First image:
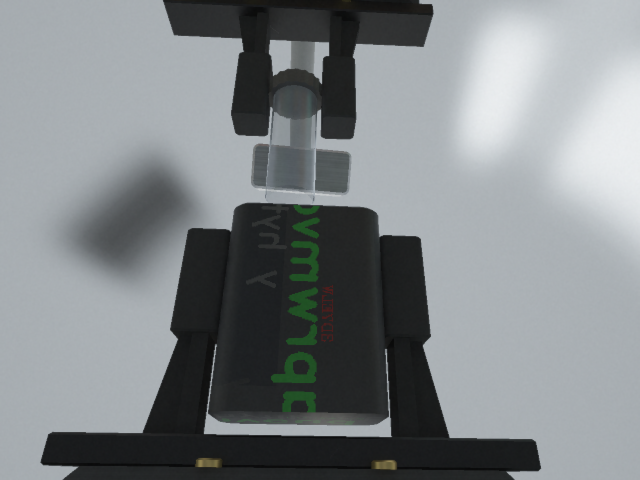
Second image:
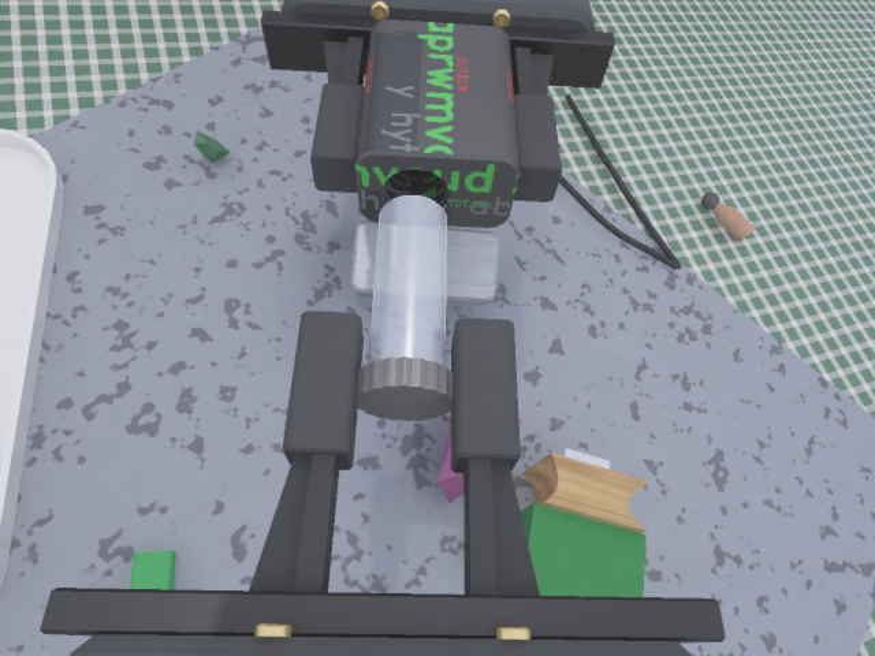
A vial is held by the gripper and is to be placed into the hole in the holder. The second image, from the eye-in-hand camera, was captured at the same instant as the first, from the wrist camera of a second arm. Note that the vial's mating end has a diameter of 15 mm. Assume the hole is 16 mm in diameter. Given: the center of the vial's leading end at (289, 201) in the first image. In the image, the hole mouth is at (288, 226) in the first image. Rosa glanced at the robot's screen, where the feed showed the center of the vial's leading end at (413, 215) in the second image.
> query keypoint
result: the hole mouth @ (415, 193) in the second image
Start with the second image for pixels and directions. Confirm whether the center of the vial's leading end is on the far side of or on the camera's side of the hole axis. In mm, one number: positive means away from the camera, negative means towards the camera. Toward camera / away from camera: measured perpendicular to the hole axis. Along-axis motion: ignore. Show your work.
Leading end at (413, 215), hole at (415, 193)
Gap along the axis ≈ 12.0 mm
Pushed straight in, it lands at (415, 175)
Its miss has a component of 17.8 px towards the camera
Scale that way ≈ 3.01 px/mm
Offset = 17.8 / 3.01 = 5.9 mm
Answer: -5.9
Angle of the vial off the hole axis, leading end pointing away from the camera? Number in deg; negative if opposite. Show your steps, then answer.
Leading end at (413, 215)
30 mm back along its center line: (408, 334)
If it were straight, that would be at (408, 331)
The difference has a component of 3.7 px away from the camera
At about 2.54 px/mm, that's 3.7 / 2.54 = 1.5 mm
Its back end leans asin(1.5 / 30) = 3° that way, so its leading end points towards the camera
Answer: -3
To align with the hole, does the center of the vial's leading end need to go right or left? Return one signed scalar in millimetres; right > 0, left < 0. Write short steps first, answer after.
Leading end at (413, 215), hole at (415, 193)
Gap along the axis ≈ 12.0 mm
Pushed straight in, it lands at (415, 175)
Its miss has a component of 1.4 px left
Scale that way ≈ 4.22 px/mm
Offset = 1.4 / 4.22 = 0.3 mm
Answer: 0.3
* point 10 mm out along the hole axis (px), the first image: (290, 196)
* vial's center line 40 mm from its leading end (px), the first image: (295, 99)
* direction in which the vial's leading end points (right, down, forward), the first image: [-0.01, 0.90, -0.43]
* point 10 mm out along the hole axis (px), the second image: (414, 225)
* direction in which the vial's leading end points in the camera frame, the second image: [0.01, -0.88, 0.47]
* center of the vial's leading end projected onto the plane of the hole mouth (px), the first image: (287, 236)
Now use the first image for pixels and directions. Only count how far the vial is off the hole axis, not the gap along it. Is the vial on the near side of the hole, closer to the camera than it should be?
No
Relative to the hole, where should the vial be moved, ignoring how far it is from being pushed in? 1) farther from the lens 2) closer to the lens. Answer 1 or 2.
2
